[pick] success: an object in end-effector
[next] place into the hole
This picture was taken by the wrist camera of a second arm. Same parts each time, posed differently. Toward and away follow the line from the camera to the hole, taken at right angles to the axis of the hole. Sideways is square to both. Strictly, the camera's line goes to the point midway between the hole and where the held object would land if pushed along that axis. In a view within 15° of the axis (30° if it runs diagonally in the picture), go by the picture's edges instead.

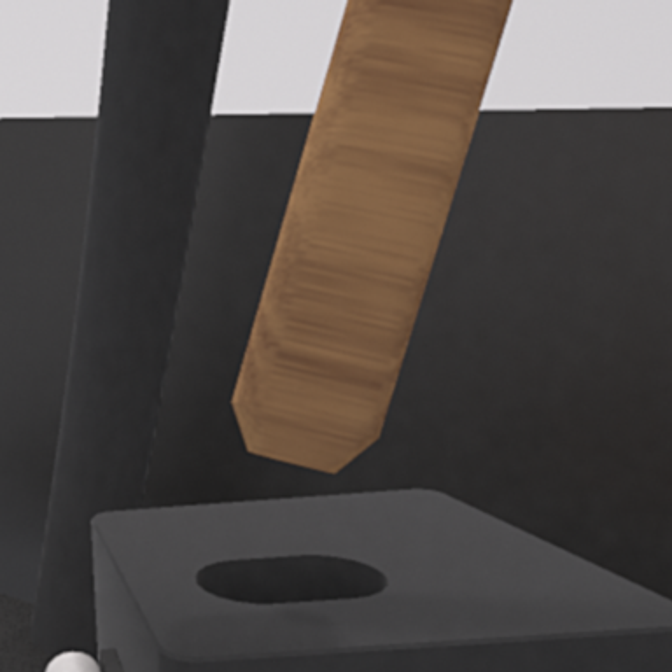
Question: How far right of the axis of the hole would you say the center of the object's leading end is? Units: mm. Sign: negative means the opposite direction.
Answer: 0
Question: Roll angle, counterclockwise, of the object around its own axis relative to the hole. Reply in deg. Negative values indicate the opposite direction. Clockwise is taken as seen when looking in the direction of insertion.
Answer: -7
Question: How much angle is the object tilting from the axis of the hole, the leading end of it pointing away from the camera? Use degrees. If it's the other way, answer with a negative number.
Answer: -12

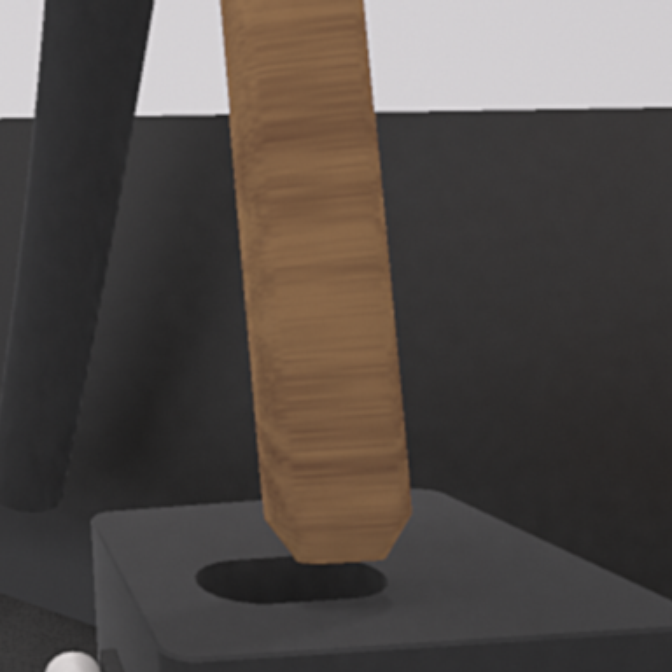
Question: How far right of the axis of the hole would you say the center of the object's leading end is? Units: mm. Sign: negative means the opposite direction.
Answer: +4
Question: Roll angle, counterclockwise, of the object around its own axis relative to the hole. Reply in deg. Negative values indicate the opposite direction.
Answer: -4
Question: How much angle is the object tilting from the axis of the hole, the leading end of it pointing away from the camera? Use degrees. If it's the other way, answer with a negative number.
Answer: -12

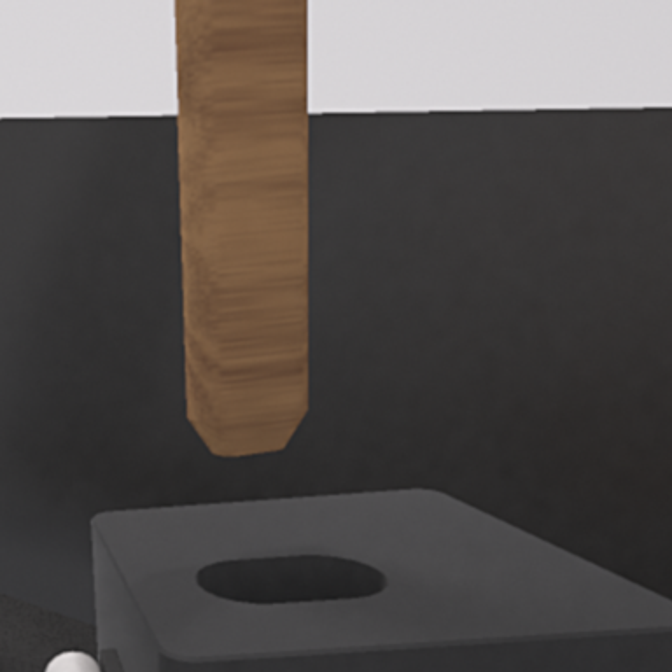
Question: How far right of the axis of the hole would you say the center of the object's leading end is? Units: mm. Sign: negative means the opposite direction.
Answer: -4
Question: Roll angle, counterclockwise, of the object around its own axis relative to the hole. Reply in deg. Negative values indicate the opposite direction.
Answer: +12
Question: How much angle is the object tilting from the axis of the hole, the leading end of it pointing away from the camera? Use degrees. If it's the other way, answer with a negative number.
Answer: 0
